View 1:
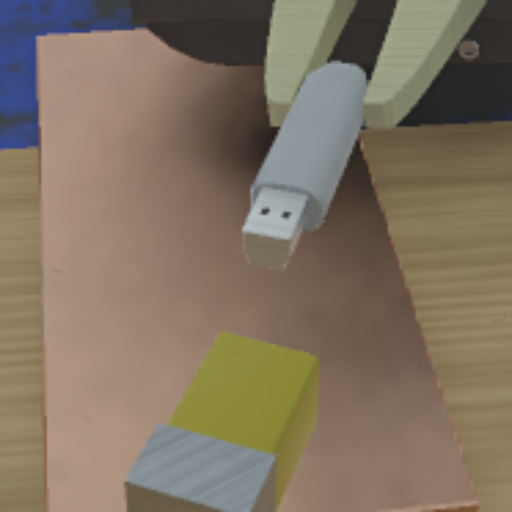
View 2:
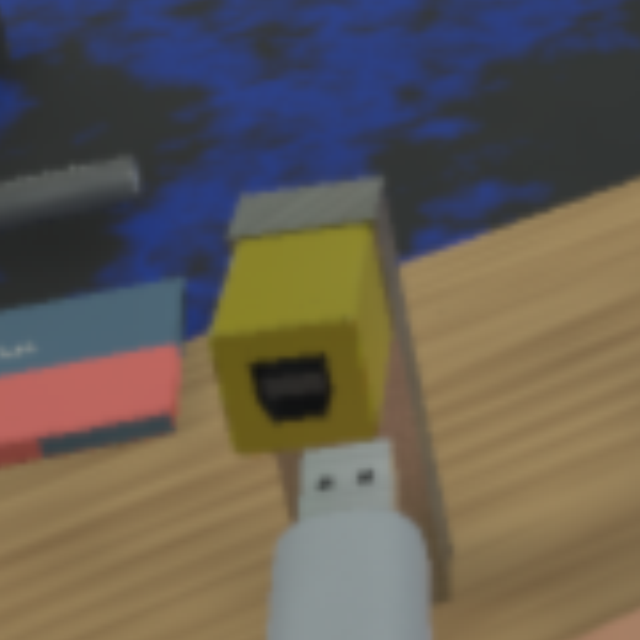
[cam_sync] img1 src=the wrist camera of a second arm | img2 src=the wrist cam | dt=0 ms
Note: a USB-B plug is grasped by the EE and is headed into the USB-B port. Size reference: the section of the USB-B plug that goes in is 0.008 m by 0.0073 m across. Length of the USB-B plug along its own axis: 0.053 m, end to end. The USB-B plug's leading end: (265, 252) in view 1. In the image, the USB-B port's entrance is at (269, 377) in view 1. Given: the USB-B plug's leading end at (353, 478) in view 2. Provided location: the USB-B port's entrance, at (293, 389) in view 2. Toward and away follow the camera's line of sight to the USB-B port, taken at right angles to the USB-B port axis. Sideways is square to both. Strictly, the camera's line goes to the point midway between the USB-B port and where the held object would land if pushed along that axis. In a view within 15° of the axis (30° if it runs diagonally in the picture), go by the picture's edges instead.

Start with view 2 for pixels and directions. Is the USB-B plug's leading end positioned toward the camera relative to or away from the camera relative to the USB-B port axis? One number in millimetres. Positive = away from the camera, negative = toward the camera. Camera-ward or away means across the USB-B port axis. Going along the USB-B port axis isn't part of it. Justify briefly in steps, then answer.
View 2: tip at (353, 478), USB-B port at (293, 389)
View 1: tip at (265, 252), USB-B port at (269, 377)
Let g be the gap along the axis, d the offset away from view 2's camera, and s the offset to the right in view 2
s ≈ 7.3 mm
In view 2 it looks 6.6 mm out along the axis: 0.54 g + 0.84 d - 0.03 s = 6.6
In view 1 it looks 17.7 mm out along the axis: 0.76 g - 0.52 d - 0.4 s = 17.7
Solving: g = 22.7 mm, d = -6.5 mm
So: -6.5
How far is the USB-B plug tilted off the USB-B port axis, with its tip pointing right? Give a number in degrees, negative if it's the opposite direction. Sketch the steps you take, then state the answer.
Tip at (353, 478)
20 mm back along its center line: (349, 620)
If it were straight, that would be at (332, 622)
The difference has a component of 16.6 px right
At about 12.35 px/mm, that's 16.6 / 12.35 = 1.3 mm
Its tail end leans asin(1.3 / 20) = 4° that way, so its tip points left
So: -4
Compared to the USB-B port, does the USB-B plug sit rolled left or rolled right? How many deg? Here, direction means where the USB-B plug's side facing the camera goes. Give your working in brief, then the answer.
Across its tip, its midline runs from (310, 484) to (396, 471)
Matched to the USB-B port, that would run from (310, 485) to (396, 471)
So it's rolled about 1° right
So: right, 1°
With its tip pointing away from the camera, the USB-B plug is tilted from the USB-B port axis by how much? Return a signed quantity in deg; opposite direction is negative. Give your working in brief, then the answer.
If it were straight, the USB-B plug would be seen about 35° from end-on
It's seen about 34° from end-on
Its tail end leans 35 - 34 = 1° toward the camera, so its tip points away from the camera
So: +1
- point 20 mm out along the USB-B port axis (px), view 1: (312, 293)
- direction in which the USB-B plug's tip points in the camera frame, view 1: [-0.26, 0.63, -0.73]
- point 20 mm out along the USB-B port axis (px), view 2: (268, 504)
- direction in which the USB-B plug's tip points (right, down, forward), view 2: [-0.02, -0.30, 0.95]
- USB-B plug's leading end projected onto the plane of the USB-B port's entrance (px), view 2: (372, 348)
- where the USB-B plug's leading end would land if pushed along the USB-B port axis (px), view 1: (212, 345)
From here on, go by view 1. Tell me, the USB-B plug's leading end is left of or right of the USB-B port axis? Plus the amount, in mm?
left, 9.7 mm
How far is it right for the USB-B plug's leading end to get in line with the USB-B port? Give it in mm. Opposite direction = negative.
+9.7
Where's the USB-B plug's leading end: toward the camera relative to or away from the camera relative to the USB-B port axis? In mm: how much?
toward, 0.4 mm
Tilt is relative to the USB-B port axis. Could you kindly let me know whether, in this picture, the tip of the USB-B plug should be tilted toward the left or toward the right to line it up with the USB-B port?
The tip should be tilted toward the left.
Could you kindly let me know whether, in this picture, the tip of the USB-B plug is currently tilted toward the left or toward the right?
The tip is tilted toward the right.
